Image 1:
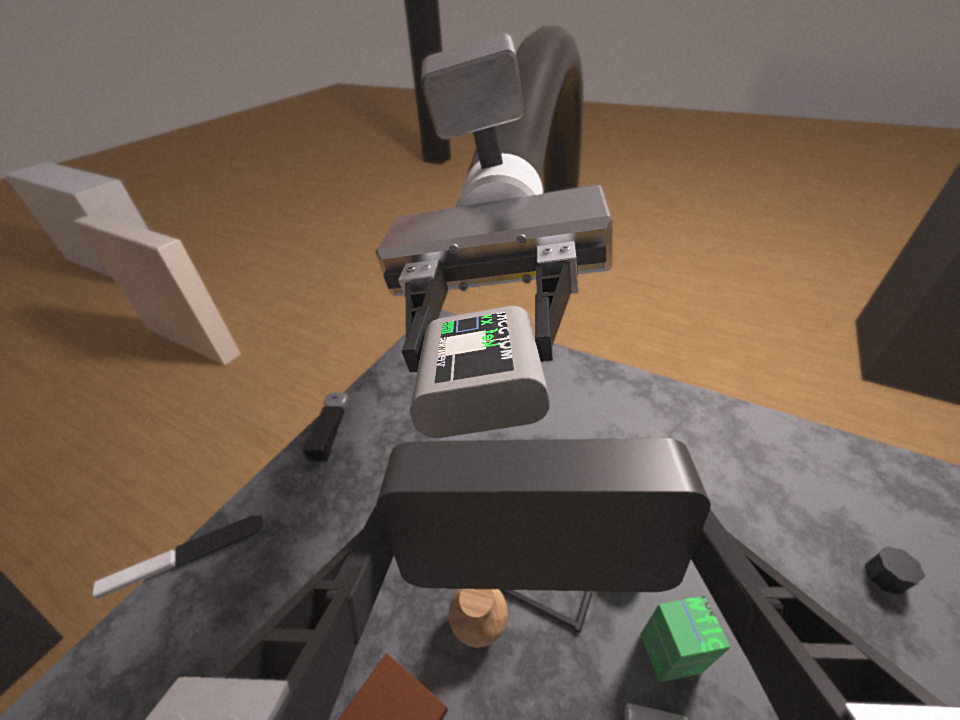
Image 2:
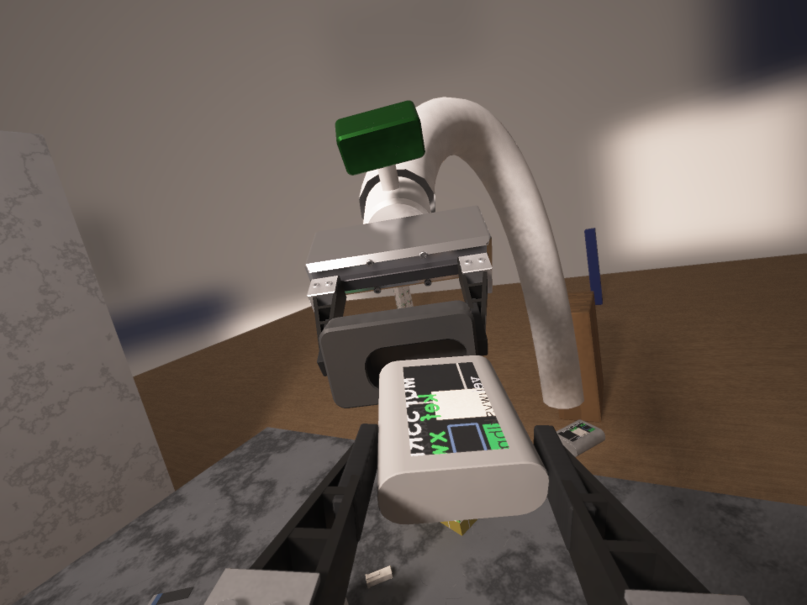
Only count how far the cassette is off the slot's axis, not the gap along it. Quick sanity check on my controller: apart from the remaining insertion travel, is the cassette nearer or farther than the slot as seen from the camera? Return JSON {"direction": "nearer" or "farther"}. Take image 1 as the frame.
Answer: {"direction": "nearer"}

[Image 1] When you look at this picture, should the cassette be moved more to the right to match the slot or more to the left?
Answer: right

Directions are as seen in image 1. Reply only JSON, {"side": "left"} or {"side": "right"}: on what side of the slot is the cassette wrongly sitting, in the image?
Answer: {"side": "left"}

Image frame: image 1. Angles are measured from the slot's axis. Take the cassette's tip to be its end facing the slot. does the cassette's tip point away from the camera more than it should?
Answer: no

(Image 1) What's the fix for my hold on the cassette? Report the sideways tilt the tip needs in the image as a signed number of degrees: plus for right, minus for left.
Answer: -4°

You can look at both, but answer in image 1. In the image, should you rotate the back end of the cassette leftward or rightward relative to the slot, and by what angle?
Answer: Rightward, 4°
